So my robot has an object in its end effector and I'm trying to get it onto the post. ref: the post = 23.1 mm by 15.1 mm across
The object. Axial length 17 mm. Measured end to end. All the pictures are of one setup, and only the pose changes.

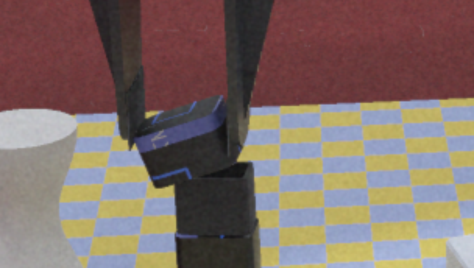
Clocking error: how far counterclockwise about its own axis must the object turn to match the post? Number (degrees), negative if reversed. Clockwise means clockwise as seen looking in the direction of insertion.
0.0
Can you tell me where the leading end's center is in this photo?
(199, 167)
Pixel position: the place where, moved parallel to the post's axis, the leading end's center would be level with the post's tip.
(201, 193)
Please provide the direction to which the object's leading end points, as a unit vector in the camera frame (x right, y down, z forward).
[0.31, 0.89, 0.32]
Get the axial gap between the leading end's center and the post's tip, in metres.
0.009

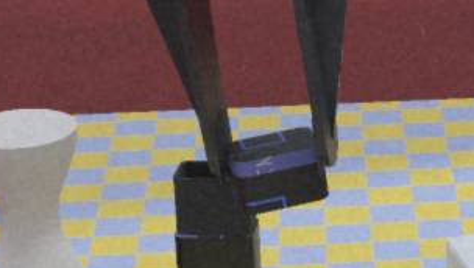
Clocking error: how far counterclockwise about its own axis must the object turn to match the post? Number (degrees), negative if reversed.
-20.7
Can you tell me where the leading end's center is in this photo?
(281, 197)
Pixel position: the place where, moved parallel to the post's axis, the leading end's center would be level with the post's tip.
(281, 202)
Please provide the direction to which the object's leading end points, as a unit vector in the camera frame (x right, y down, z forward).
[0.09, 0.93, 0.36]
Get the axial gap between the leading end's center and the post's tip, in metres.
0.002

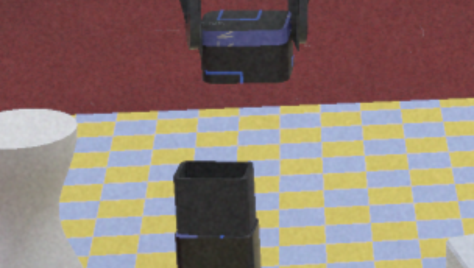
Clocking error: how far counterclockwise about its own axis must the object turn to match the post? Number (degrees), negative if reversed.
-2.3
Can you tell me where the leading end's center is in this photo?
(248, 72)
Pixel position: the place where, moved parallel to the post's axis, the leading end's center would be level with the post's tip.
(253, 162)
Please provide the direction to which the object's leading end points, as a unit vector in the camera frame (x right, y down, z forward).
[0.00, 0.93, 0.37]
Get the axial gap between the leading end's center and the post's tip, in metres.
0.030

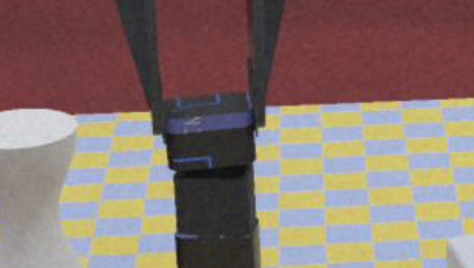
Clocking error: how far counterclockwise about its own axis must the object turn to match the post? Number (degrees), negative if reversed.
-13.5
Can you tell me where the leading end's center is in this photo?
(211, 157)
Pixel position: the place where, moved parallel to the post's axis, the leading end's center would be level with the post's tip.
(212, 173)
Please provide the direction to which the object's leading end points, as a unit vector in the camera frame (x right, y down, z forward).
[0.02, 0.94, 0.35]
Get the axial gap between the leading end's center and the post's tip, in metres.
0.005

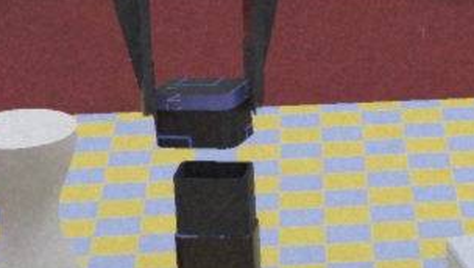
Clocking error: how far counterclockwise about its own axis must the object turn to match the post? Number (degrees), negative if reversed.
12.1
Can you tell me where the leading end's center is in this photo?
(205, 139)
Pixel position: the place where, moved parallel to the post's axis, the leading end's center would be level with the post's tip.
(207, 171)
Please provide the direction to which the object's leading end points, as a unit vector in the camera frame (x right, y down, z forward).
[0.05, 0.96, 0.27]
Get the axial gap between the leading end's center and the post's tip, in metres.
0.011

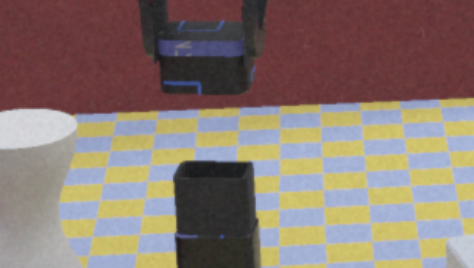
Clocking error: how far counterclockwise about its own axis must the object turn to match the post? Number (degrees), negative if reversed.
0.0
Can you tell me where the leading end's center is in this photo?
(208, 84)
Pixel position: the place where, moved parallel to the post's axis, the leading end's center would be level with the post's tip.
(213, 170)
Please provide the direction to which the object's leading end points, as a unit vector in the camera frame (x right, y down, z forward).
[-0.01, 0.94, 0.35]
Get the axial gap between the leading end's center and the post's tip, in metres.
0.029
